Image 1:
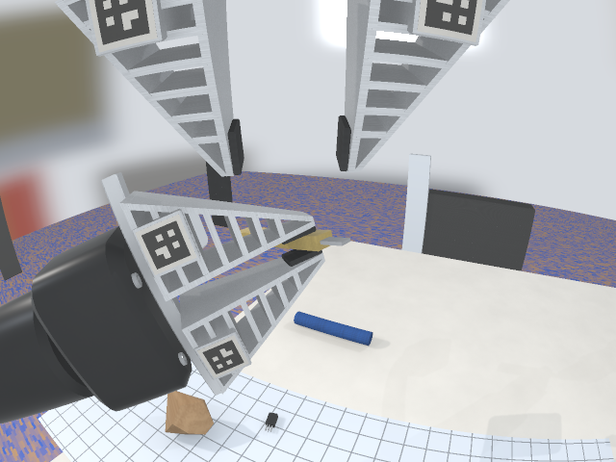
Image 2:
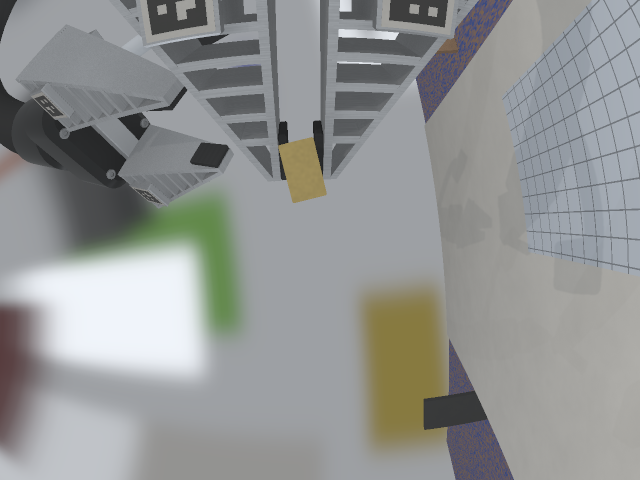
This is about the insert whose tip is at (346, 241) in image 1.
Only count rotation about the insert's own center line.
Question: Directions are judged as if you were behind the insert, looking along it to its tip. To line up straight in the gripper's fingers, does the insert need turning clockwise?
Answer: Yes
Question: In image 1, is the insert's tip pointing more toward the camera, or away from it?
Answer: Toward
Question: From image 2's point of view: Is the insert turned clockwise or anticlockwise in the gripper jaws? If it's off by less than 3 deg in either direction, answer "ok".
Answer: Anticlockwise
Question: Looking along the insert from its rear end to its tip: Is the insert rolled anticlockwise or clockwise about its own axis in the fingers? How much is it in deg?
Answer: 12.2 deg anticlockwise
